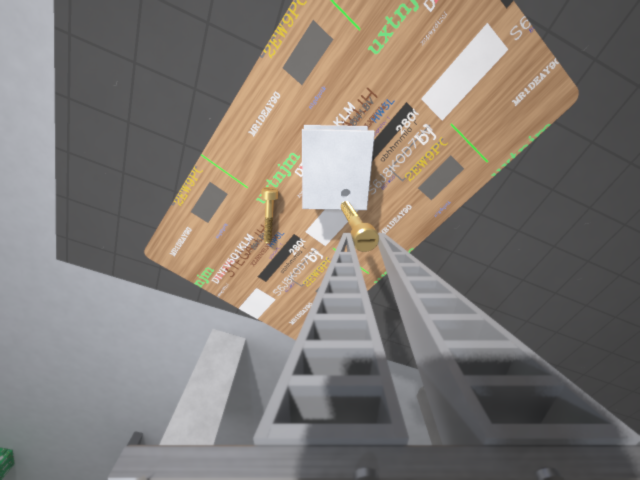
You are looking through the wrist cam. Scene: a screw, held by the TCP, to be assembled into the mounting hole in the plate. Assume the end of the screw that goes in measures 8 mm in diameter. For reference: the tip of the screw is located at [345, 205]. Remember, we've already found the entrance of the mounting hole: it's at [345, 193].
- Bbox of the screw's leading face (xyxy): [340, 200, 350, 210]
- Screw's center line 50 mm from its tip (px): [363, 236]
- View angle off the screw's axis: 24 deg
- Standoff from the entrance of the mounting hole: 24.8 mm
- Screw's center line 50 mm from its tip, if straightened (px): [352, 237]
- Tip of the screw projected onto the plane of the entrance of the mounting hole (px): [342, 194]
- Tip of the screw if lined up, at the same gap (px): [348, 204]

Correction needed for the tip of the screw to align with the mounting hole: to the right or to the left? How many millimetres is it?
Right, 2.6 mm

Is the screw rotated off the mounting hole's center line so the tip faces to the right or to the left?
Left

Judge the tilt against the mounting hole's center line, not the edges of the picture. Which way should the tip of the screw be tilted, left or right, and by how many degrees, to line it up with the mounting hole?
Right, 7 degrees

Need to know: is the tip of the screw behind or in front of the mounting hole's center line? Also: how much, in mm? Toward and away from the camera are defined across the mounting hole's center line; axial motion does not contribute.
Behind, 0.4 mm
